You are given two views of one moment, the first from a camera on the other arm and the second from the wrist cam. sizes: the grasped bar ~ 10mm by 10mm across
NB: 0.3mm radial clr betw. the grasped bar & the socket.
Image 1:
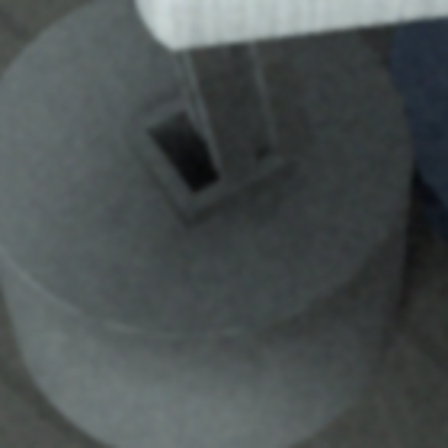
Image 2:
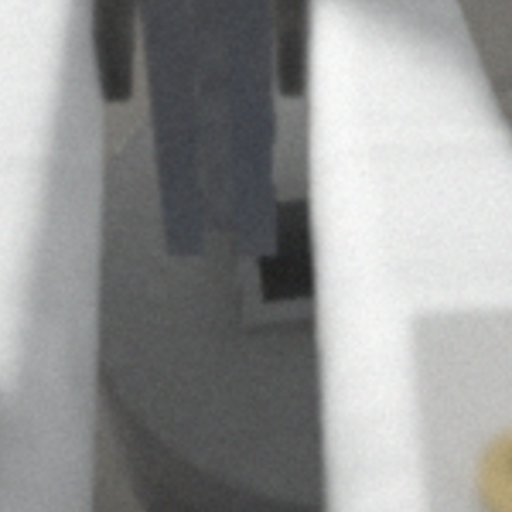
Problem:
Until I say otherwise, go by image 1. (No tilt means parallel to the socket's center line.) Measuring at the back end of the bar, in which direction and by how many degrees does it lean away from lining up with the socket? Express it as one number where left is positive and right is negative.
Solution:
+6°
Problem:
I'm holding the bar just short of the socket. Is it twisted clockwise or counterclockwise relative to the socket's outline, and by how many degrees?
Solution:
Clockwise, 8 degrees.
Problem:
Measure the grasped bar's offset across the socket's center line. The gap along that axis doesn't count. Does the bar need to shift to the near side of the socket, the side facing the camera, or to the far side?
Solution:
far
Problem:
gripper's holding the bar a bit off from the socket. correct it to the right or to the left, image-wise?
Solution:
to the left
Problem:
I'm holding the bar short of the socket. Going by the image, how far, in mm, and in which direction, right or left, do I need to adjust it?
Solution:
5 mm, left
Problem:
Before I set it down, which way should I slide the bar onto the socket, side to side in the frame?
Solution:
Left
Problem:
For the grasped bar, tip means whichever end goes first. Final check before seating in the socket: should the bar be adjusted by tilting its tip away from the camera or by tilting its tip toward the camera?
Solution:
It should be adjusted by tilting its tip 5° toward the camera.
